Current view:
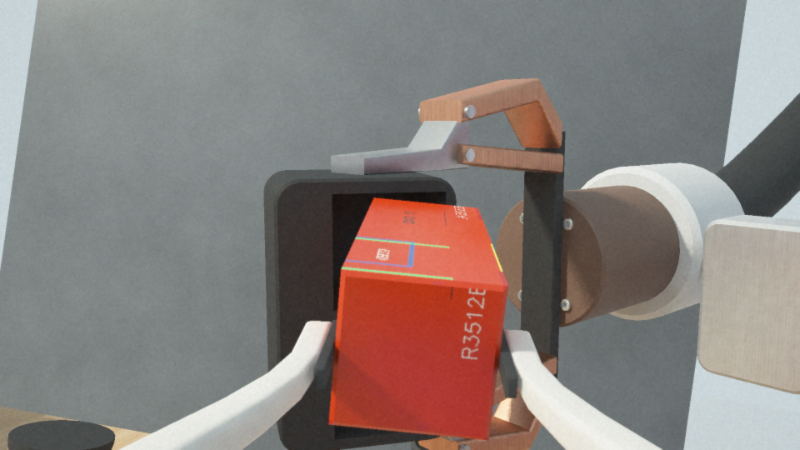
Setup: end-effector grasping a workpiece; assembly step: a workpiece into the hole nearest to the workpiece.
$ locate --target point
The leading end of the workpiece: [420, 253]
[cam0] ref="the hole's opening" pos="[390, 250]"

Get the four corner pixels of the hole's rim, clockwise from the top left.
[332, 194], [446, 191], [445, 303], [333, 311]
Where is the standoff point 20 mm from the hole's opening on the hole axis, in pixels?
[407, 262]
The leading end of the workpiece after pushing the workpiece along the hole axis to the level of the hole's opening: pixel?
[413, 248]
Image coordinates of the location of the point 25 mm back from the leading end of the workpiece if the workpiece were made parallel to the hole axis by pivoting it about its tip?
[447, 269]
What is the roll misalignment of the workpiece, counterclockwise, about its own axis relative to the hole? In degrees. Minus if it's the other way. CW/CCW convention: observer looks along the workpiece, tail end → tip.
-5
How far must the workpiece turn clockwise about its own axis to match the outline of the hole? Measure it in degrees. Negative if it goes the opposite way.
-5
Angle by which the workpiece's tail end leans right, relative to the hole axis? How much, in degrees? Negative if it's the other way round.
-16
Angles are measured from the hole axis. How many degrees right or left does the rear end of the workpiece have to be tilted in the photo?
16° right.
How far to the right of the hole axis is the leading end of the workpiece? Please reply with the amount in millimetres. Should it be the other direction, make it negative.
7.3
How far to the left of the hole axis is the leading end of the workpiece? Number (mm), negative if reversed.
-7.3
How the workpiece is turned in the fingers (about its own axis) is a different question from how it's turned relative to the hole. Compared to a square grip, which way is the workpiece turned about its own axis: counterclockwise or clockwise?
clockwise
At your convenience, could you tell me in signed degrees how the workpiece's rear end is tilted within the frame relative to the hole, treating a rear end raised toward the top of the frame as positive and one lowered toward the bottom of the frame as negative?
-3°
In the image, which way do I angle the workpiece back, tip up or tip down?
Tip down
